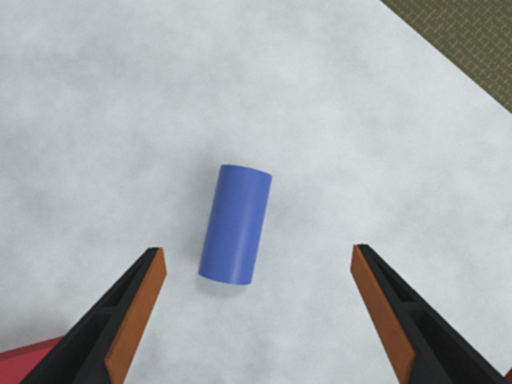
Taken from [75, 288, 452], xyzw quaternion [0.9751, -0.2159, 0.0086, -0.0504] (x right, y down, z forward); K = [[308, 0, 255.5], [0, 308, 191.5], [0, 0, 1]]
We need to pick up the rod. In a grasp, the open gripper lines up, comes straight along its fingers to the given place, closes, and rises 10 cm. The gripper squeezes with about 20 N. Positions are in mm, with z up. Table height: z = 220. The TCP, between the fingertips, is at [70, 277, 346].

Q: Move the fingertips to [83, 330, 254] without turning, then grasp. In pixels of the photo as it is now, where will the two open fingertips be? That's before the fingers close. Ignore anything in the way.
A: [193, 161] and [289, 159]

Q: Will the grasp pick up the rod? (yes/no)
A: no
